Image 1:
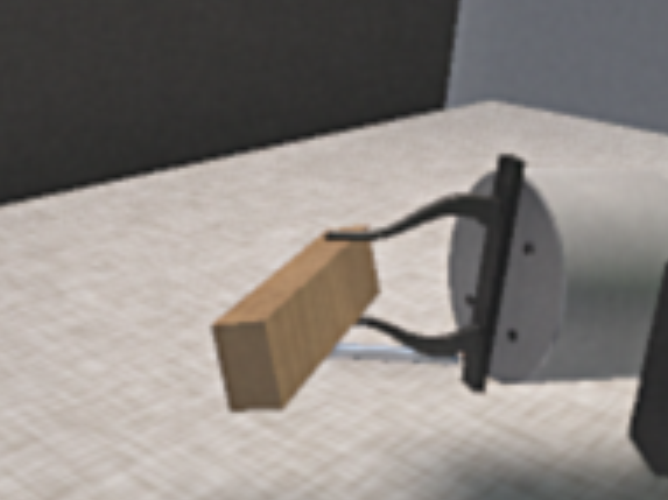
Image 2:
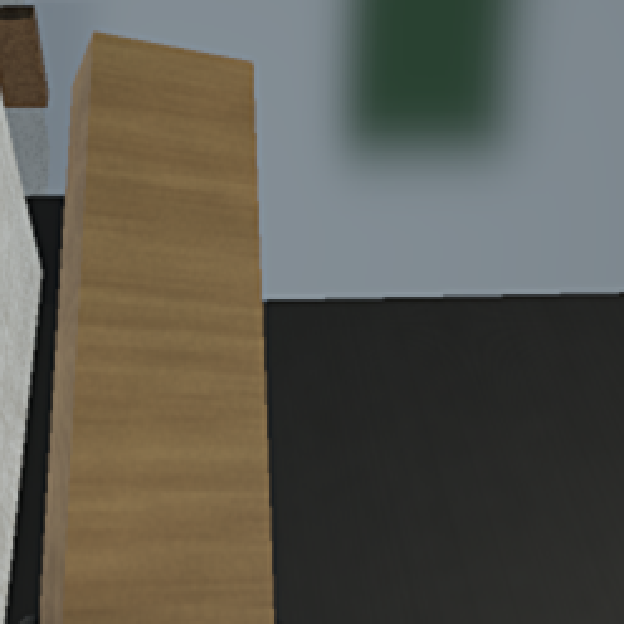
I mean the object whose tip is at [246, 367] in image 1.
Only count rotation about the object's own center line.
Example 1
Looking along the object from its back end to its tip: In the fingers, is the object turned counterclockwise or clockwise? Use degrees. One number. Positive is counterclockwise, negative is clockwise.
-18.0

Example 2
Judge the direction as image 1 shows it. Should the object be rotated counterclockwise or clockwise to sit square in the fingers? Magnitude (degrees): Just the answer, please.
Clockwise, 18.0°
